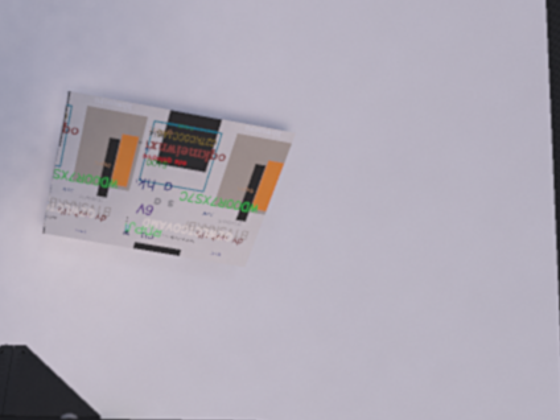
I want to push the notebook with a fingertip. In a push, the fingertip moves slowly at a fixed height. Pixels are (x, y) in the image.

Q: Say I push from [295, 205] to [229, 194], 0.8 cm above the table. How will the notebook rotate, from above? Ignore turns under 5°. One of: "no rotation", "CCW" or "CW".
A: no rotation
